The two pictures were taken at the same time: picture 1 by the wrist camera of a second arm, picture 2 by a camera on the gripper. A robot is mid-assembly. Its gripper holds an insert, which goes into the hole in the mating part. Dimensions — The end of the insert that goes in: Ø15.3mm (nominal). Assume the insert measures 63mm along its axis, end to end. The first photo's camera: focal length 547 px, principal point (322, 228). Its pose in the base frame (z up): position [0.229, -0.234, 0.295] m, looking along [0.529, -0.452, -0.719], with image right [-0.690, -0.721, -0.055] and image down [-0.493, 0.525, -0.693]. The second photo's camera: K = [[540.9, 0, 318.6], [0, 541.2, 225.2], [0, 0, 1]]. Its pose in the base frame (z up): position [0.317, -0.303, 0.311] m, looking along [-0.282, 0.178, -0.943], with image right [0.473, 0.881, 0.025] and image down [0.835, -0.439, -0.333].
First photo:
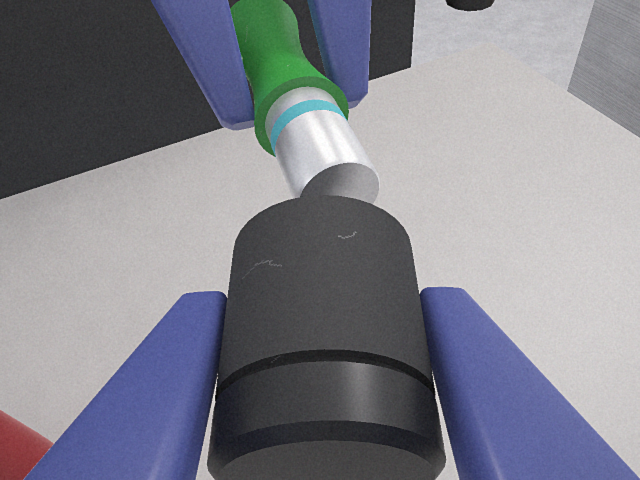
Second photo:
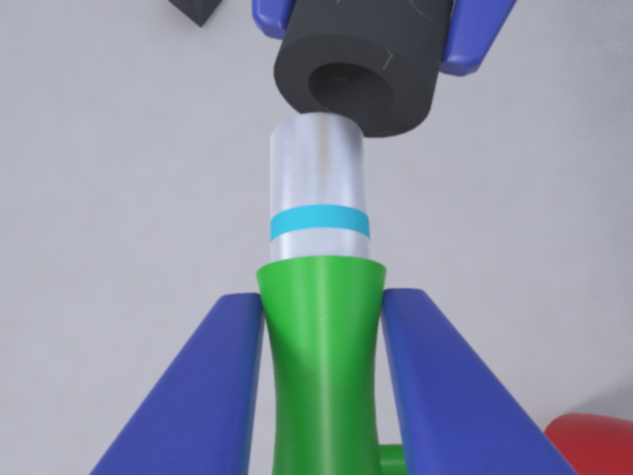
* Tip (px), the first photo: (339, 196)
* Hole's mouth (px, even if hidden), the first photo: (322, 258)
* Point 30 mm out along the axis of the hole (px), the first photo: (320, 140)
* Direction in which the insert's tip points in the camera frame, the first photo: [0.30, 0.68, -0.67]
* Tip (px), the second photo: (316, 136)
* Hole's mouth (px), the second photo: (350, 92)
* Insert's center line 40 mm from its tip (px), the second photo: (324, 387)
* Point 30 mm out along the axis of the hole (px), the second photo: (306, 247)
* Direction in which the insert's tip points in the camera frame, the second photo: [-0.03, -0.94, 0.34]
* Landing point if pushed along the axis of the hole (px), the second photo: (334, 80)
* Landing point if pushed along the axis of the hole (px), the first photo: (342, 248)
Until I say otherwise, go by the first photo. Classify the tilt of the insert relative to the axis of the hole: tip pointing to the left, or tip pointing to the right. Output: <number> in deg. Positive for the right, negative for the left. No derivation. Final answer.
16
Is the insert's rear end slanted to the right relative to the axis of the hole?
No
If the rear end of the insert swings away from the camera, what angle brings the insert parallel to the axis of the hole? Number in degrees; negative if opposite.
-1
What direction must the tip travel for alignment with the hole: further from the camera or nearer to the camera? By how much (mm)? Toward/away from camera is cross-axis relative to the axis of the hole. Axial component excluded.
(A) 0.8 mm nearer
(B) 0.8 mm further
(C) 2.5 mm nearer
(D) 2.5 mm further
D
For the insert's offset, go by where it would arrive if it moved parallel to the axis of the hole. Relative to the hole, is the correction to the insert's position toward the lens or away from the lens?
Away from the lens
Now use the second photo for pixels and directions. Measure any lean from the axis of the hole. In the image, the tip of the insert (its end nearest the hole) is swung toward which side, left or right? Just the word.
left
